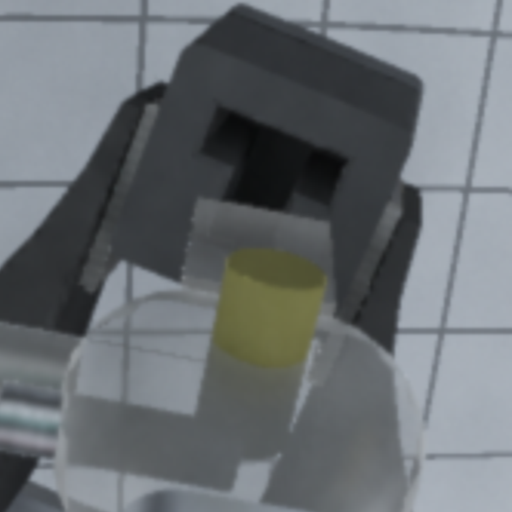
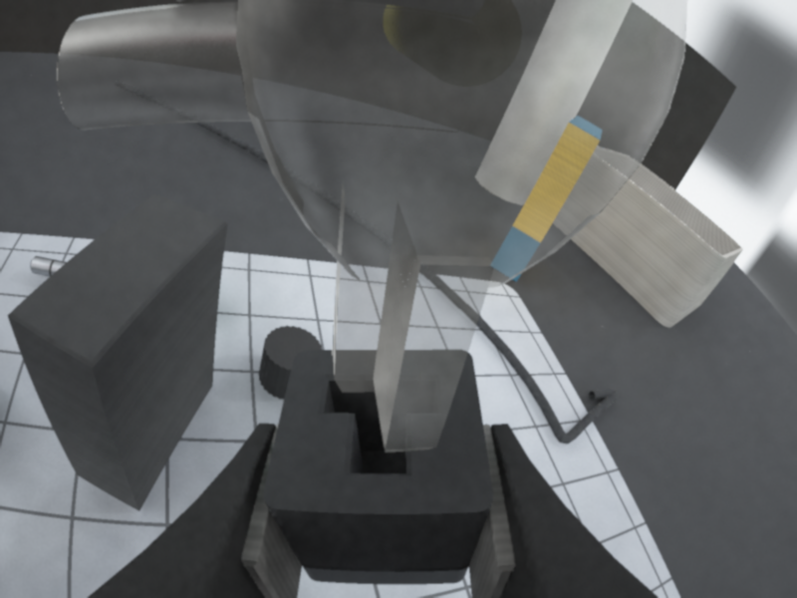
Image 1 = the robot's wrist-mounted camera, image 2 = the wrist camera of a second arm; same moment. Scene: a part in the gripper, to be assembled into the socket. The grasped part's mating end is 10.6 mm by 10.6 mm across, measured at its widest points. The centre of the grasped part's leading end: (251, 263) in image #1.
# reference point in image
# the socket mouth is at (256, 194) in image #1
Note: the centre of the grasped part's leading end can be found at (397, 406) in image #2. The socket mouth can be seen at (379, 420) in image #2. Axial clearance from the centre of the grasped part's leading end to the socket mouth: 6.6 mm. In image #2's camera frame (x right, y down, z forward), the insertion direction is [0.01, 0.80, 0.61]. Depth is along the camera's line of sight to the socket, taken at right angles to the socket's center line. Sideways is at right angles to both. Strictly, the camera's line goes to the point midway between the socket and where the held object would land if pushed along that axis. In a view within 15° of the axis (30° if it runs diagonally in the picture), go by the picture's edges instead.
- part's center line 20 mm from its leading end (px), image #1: (243, 372)
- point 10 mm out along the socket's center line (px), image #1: (236, 230)
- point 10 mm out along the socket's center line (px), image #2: (374, 350)
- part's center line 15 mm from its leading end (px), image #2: (427, 255)
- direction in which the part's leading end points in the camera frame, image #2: [-0.13, 0.79, 0.60]
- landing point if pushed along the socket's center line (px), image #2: (398, 449)
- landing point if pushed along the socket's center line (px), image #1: (263, 238)
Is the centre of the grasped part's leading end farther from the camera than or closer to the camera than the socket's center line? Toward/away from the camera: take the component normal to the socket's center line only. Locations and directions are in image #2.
closer
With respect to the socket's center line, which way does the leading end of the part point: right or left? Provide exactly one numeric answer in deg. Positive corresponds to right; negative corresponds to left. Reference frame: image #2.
-8
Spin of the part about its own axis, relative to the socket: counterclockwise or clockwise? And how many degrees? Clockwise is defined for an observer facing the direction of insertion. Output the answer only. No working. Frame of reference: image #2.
9 degrees counterclockwise
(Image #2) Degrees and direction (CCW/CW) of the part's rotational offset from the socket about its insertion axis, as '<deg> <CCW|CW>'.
9 CCW
